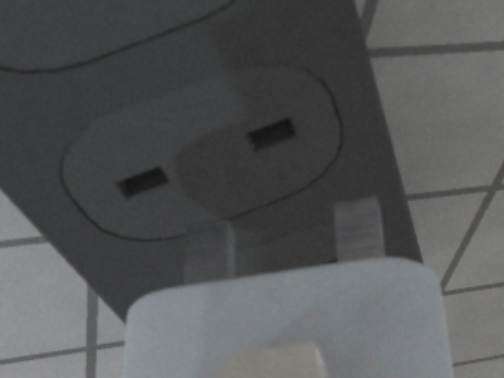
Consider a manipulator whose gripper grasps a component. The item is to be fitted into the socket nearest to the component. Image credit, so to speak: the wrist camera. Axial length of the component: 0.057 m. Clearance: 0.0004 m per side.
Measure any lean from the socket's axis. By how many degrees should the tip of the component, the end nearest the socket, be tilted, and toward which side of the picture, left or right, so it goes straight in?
13° to the left
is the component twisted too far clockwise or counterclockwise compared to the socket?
clockwise
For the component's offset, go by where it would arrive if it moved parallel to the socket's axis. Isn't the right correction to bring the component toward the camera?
No
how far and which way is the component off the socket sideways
8.4 mm right
